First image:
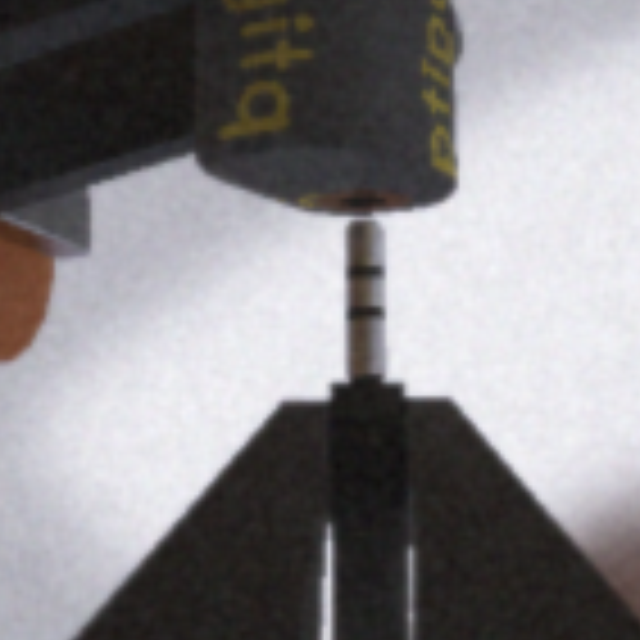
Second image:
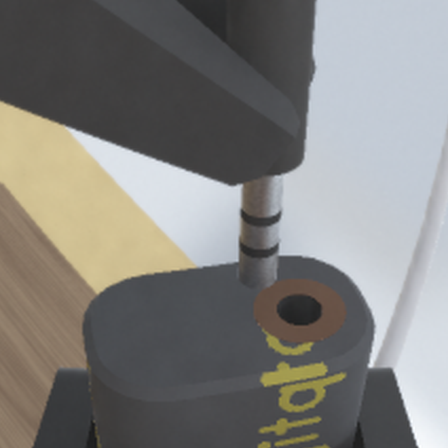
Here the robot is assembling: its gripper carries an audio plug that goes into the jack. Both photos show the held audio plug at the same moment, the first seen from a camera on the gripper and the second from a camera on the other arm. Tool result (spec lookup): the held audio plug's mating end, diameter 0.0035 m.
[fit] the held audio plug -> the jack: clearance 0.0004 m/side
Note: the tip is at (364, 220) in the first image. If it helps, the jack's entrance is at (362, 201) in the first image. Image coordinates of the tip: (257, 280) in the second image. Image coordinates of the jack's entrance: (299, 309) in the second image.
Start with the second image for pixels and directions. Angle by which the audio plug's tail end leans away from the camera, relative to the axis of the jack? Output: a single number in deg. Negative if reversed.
0
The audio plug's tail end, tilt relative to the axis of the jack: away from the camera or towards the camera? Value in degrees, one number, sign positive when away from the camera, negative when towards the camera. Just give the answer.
0
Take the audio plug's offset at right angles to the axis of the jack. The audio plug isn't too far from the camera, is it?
Yes, it is.
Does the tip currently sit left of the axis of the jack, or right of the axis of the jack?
Left
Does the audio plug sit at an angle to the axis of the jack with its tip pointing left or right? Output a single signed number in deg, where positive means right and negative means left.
0
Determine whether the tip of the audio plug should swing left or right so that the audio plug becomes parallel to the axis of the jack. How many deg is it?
0°
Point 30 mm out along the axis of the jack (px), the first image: (367, 536)
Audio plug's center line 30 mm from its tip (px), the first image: (369, 571)
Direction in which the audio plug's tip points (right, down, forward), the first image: [-0.02, -0.99, 0.13]
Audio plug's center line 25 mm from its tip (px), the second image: (270, 31)
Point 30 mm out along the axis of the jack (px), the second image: (326, 10)
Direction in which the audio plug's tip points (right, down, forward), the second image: [-0.02, 0.91, 0.42]
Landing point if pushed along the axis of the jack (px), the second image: (255, 301)
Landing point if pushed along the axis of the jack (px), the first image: (363, 190)
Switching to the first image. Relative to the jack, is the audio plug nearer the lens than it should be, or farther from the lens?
Nearer
